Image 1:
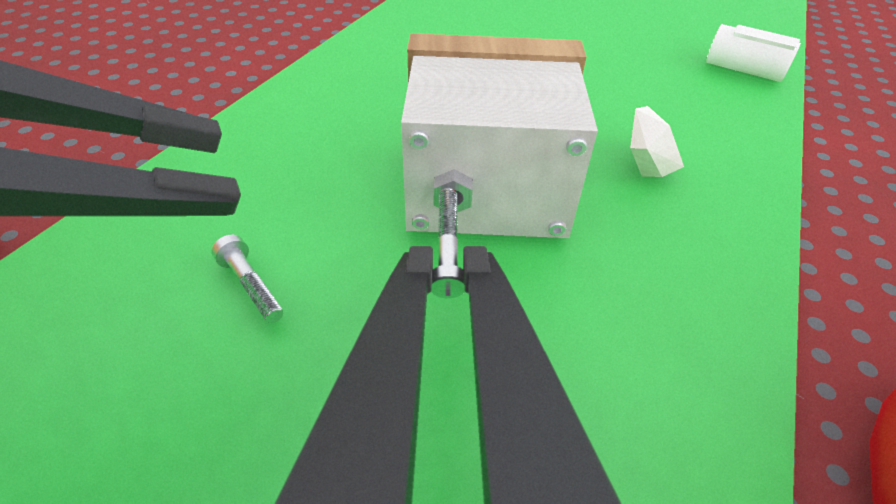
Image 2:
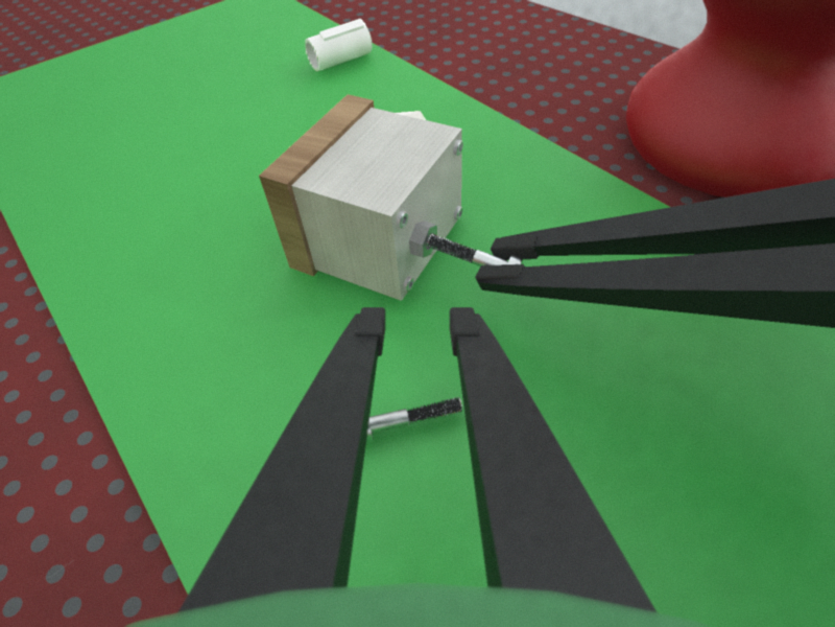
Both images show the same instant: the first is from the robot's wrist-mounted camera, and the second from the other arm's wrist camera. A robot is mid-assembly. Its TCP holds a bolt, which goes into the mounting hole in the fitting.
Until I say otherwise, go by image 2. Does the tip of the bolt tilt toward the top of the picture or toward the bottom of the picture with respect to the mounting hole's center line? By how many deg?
3° up
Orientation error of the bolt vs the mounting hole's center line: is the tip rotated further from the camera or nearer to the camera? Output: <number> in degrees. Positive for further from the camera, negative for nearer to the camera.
-6
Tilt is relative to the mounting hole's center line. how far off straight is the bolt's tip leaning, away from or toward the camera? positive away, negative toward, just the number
-6°
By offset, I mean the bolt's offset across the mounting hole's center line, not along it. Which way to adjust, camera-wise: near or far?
Far.
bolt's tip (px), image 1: (448, 194)
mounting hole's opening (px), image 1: (452, 198)
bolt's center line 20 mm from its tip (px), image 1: (448, 241)
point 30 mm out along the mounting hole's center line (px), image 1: (449, 264)
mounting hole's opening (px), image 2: (430, 241)
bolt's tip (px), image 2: (429, 240)
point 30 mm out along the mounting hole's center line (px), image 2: (499, 263)
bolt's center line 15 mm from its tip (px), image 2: (464, 253)
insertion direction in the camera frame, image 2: [-0.88, -0.33, 0.33]
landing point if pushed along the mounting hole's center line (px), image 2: (428, 239)
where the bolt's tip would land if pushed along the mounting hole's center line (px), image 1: (448, 192)
